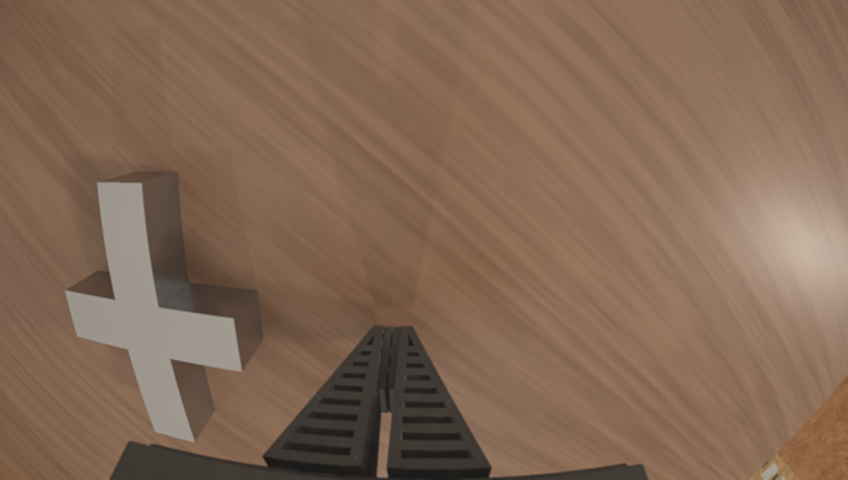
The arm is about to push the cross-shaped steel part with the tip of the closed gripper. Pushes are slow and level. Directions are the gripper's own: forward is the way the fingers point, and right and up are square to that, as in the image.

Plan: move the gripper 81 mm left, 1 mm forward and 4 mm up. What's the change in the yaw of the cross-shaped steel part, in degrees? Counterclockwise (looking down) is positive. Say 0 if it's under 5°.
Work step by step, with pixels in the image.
The push goes from [393, 339] to [170, 314].
In the image, it goes mostly left.
The center of mass is at [157, 316]. Projected to the push's height, it's at [161, 312].
The push's line passes through the center of mass.
Pushing left, through the center of mass, slides it with almost no turn.
Answer: 0
